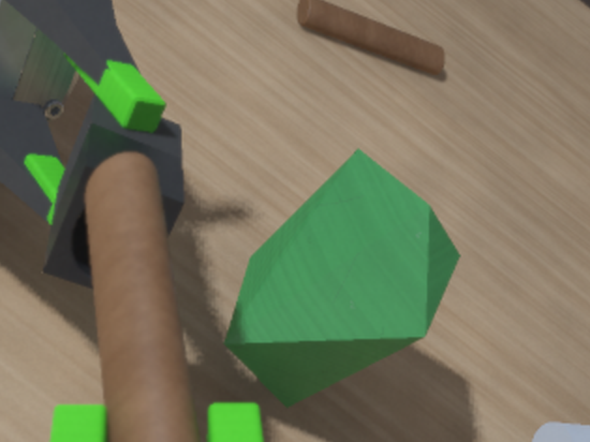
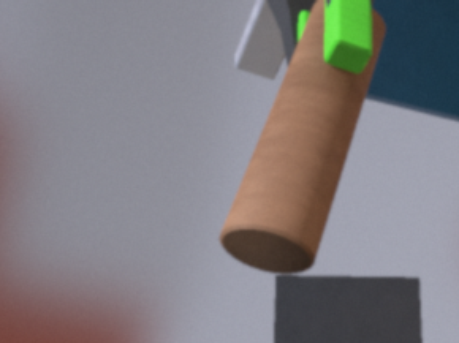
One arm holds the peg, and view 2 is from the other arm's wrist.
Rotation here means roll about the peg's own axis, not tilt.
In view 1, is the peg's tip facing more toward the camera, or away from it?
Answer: away
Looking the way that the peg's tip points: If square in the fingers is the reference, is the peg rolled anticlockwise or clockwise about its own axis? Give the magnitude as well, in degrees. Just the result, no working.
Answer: clockwise, 19°
